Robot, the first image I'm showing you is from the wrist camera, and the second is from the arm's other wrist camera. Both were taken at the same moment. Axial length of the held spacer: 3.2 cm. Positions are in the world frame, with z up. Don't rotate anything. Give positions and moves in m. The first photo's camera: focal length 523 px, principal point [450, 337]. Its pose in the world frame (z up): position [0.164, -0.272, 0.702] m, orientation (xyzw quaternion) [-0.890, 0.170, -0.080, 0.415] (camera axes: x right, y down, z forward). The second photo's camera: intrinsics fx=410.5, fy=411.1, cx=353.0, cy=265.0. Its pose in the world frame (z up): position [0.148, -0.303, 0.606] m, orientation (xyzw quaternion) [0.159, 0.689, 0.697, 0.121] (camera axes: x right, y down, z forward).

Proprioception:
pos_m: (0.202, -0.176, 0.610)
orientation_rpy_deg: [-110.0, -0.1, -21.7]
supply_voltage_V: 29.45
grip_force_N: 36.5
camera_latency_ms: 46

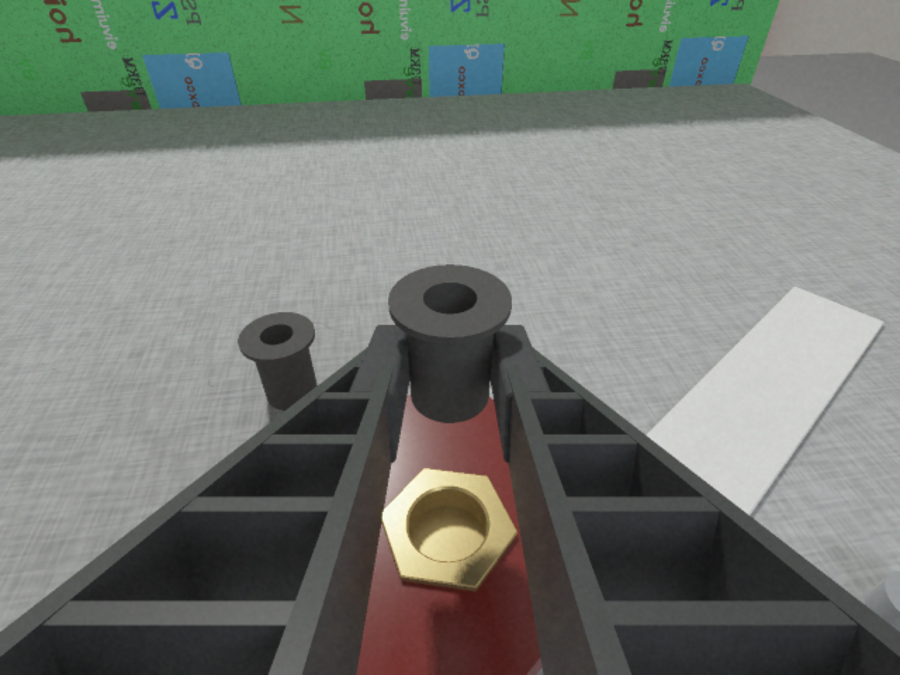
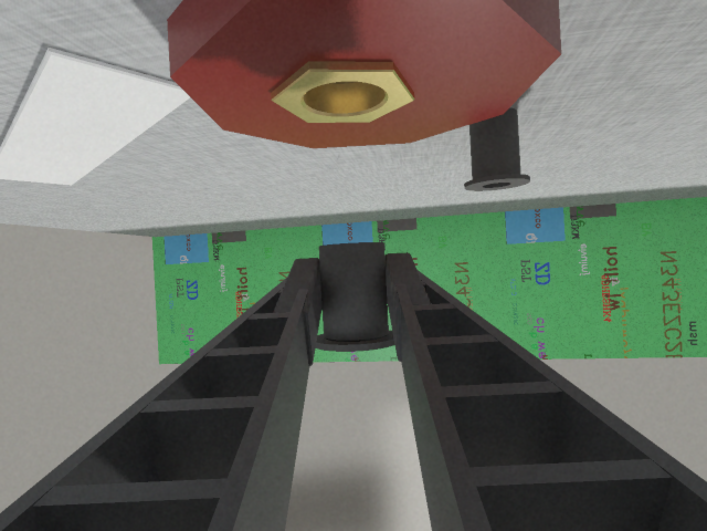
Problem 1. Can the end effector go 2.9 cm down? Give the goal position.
(0.202, -0.176, 0.581)
